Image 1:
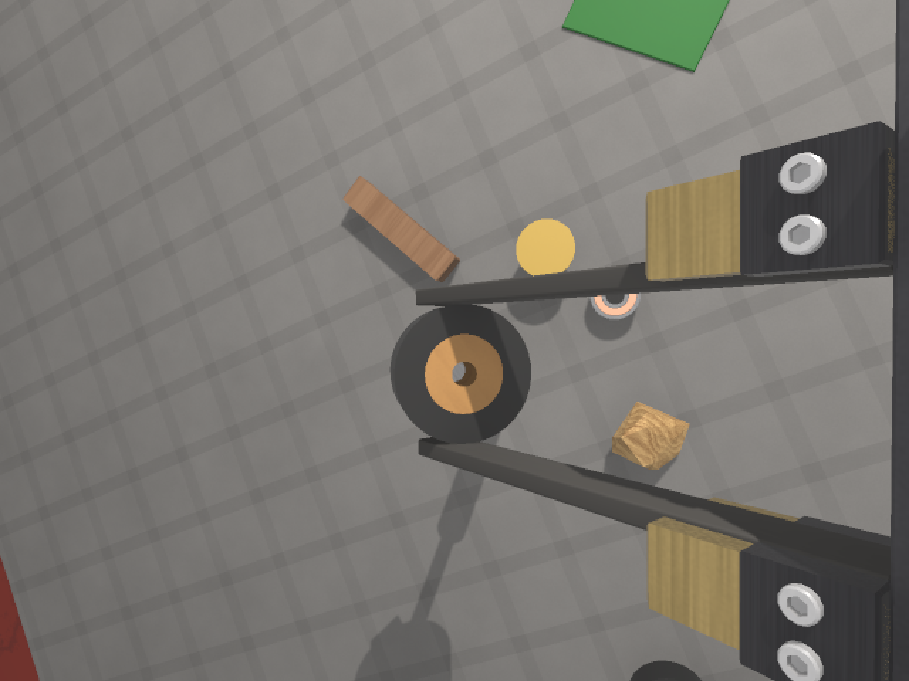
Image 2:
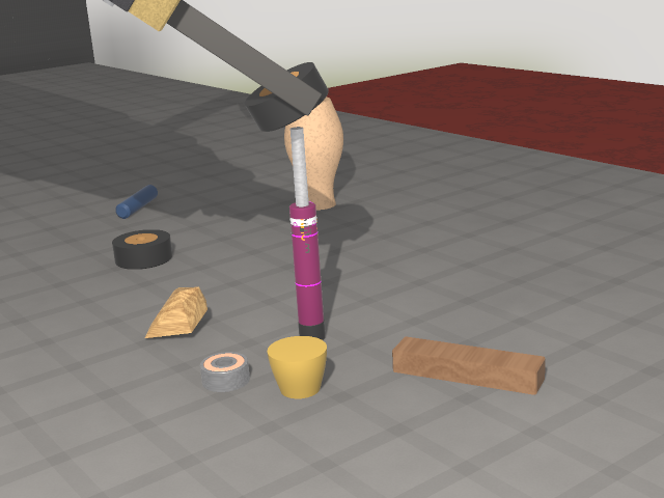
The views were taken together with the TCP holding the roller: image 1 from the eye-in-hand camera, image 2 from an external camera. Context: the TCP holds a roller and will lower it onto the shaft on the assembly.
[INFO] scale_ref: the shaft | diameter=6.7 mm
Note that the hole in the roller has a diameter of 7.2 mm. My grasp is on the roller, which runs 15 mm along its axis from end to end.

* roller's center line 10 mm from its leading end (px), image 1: (460, 372)
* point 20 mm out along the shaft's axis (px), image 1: (442, 379)
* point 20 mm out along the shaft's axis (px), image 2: (293, 88)
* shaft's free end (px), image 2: (296, 128)
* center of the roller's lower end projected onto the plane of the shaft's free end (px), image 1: (461, 368)
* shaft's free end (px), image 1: (459, 374)
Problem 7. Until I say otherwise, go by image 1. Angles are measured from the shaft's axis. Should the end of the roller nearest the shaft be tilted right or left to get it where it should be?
right
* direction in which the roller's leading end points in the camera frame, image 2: [0.48, 0.78, 0.39]
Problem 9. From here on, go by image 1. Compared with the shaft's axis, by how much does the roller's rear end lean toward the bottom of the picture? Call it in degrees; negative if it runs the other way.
0.7
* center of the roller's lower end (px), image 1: (453, 370)
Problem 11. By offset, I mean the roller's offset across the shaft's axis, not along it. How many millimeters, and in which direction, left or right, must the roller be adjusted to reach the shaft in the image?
0.8 mm, left
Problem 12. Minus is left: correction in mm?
-0.8 mm
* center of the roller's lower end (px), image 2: (294, 110)
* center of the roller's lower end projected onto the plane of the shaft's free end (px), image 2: (296, 129)
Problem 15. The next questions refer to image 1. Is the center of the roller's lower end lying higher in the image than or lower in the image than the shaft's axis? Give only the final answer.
higher
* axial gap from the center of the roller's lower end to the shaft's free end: 9.4 mm
